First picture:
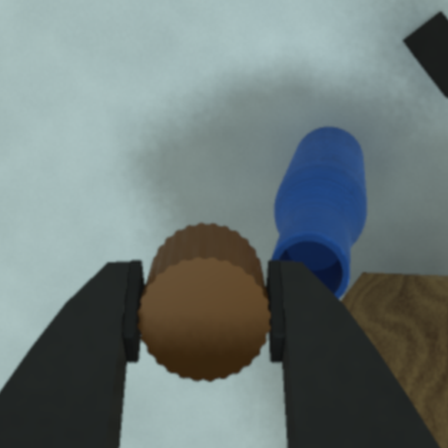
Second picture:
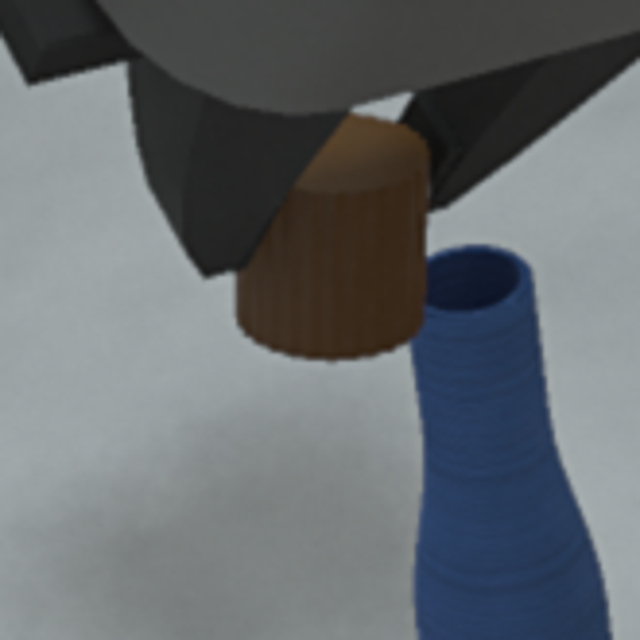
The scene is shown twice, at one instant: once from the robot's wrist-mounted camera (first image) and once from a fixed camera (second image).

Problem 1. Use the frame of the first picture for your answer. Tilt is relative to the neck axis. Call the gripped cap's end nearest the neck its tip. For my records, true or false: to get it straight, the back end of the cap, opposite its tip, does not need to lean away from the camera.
False

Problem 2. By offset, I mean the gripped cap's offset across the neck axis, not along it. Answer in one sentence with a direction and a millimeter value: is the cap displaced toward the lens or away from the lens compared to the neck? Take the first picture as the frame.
It is displaced 6 mm away from the lens.

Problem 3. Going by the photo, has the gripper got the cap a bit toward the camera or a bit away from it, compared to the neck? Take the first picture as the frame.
A bit away from the camera, 6 mm.

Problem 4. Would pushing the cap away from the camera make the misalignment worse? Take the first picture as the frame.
Yes

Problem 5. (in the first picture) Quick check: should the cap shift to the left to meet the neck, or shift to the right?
It should shift to the right.

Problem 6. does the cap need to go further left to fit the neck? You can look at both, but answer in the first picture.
no

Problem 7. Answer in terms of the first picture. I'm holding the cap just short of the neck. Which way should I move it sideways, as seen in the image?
Right.

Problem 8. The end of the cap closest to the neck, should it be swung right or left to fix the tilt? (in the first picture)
It should be swung right.
